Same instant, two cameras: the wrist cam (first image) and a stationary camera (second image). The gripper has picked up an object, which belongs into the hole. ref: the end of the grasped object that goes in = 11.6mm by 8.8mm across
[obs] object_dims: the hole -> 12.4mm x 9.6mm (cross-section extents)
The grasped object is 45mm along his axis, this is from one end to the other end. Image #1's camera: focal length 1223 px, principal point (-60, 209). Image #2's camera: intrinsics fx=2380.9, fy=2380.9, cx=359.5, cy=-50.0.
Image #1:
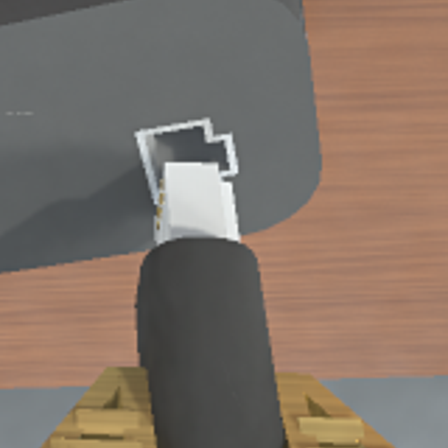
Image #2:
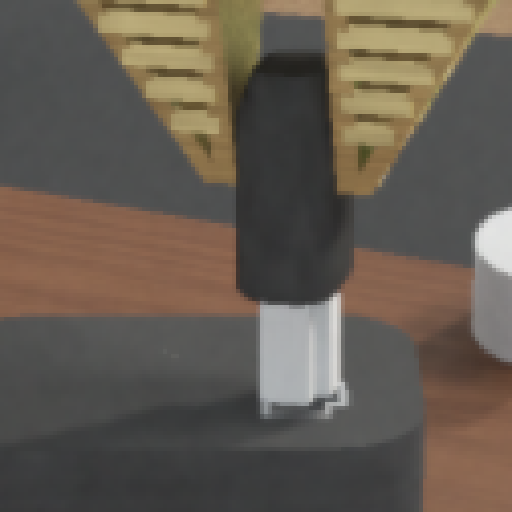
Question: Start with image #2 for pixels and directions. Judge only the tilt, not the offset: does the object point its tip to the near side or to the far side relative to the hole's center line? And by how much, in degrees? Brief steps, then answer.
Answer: Tip at (295, 387)
30 mm back along its center line: (295, 174)
If it were straight, that would be at (296, 177)
The difference has a component of 2.2 px to the far side
At about 2.53 px/mm, that's 2.2 / 2.53 = 0.9 mm
Its back end leans asin(0.9 / 30) = 2° that way, so its tip points to the near side
=> Near side, 2°
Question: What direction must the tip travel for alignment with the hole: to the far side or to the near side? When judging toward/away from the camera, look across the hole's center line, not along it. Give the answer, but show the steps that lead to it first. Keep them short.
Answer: Image #2: tip at (295, 387), hole at (296, 394)
Image #1: tip at (185, 193), hole at (181, 162)
Let g be the gap along the axis, d the offset away from image #2's camera, and s the offset to the right in image #2
s ≈ -0.1 mm
In image #2 it looks 0.8 mm out along the axis: 0.91 g + 0.42 d = 0.8
In image #1 it looks 3.9 mm out along the axis: 0.73 g - 0.68 d - 0.05 s = 3.9
Solving: g = 2.4 mm, d = -3.2 mm
=> Far side
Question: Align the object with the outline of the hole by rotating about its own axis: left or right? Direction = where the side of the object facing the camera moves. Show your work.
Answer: Across its tip, its midline runs from (264, 384) to (327, 391)
Matched to the hole, that would run from (262, 388) to (328, 387)
So it's rolled about 16° left
=> Right
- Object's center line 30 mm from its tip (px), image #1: (205, 387)
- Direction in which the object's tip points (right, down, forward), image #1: [0.06, -0.74, 0.67]
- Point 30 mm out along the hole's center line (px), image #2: (297, 185)
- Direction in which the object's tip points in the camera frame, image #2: [0.00, 0.98, 0.21]
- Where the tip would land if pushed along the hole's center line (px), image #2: (295, 404)
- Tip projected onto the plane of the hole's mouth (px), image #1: (183, 179)
